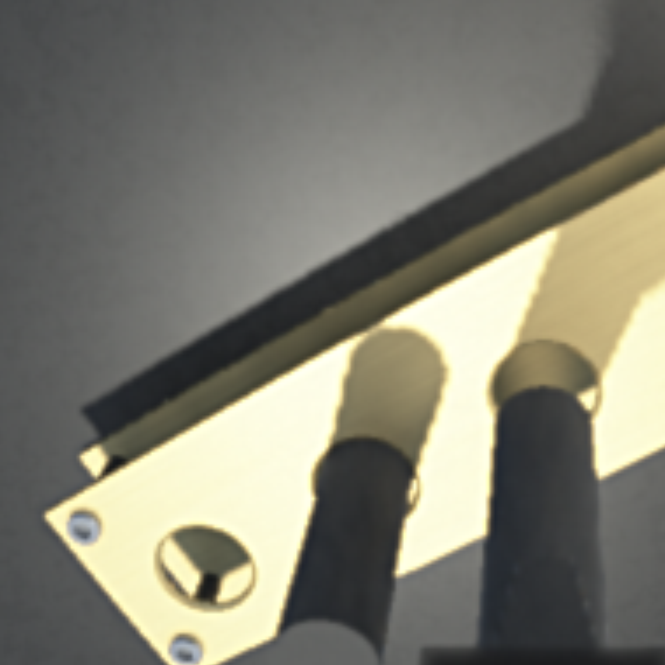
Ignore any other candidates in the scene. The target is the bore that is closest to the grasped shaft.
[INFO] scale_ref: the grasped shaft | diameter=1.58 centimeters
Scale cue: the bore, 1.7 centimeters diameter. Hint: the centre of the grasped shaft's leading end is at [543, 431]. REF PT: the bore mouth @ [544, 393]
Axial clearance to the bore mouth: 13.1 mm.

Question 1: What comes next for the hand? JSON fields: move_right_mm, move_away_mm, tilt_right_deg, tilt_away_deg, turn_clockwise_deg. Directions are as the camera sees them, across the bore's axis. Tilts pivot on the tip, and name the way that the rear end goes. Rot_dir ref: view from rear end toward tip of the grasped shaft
{"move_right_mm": 0.1, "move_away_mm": -0.1, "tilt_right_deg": 0, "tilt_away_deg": 0, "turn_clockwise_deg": 0}
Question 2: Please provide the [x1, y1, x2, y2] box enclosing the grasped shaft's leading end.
[492, 386, 594, 476]
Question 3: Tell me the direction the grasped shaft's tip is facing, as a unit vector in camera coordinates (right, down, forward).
[0.01, -0.47, 0.88]
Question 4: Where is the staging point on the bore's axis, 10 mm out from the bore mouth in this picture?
[544, 422]
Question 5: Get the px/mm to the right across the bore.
6.2
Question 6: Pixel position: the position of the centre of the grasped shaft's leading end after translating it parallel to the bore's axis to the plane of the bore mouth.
[543, 394]
